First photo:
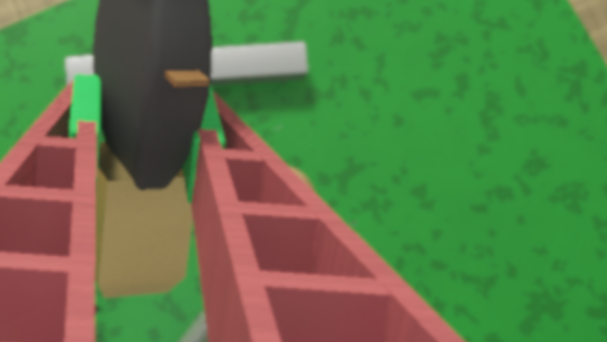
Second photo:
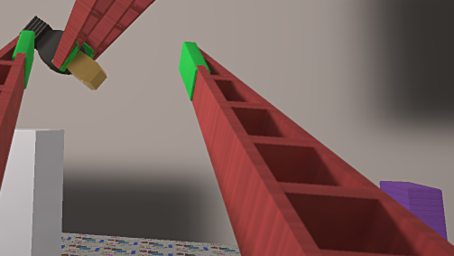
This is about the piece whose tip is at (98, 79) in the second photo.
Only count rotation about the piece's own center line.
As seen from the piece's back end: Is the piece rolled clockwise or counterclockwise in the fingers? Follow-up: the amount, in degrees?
17° counterclockwise
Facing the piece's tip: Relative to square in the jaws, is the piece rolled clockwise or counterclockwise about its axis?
clockwise
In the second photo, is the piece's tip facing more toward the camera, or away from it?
toward
